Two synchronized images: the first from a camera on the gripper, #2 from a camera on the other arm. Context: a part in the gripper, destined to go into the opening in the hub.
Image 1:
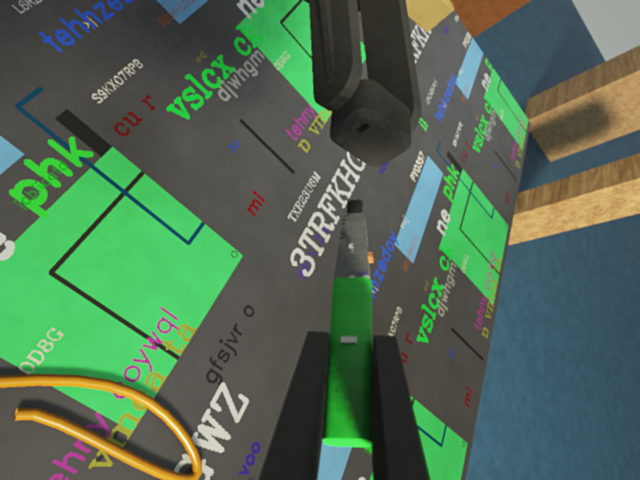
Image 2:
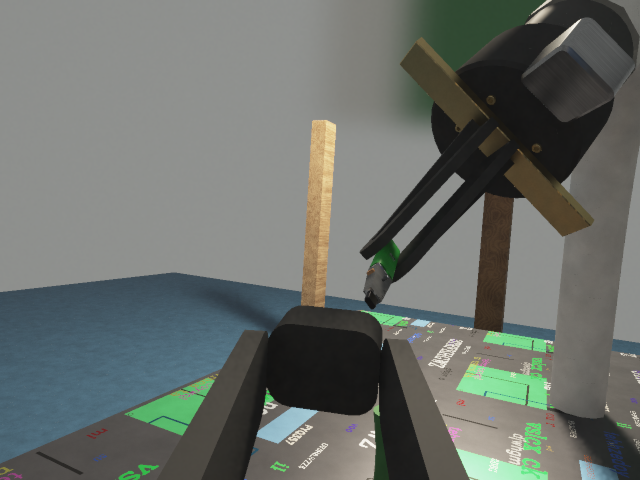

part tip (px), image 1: x=355, y=202
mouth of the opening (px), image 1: x=362, y=128
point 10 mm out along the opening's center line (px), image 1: x=362, y=150
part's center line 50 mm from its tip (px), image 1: x=350, y=364
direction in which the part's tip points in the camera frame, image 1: [0.07, -0.79, 0.61]
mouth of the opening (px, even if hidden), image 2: x=359, y=333
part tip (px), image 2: x=369, y=303
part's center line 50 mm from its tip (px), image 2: x=386, y=258
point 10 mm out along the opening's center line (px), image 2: x=362, y=320
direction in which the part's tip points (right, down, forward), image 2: [-0.25, 0.25, -0.94]
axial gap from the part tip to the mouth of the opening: 0.0298 m
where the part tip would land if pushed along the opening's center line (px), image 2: x=362, y=338
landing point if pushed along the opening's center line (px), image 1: x=358, y=128
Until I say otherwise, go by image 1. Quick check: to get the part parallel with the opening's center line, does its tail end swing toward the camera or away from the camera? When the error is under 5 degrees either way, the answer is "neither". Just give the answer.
away
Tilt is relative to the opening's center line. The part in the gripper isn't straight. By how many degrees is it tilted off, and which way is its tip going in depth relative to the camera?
7°, tip away from the camera
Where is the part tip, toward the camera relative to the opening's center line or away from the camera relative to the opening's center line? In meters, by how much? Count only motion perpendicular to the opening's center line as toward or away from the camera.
away, 0.0004 m
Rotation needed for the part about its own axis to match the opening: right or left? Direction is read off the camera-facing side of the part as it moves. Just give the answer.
left
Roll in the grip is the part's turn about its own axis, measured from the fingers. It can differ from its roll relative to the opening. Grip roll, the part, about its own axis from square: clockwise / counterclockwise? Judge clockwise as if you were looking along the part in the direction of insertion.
counterclockwise
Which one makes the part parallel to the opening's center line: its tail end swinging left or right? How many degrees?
left, 1 degree
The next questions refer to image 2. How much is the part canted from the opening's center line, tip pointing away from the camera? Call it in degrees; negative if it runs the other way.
6
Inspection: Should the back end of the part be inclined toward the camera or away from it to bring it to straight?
The back end should be inclined 6° away from the camera.
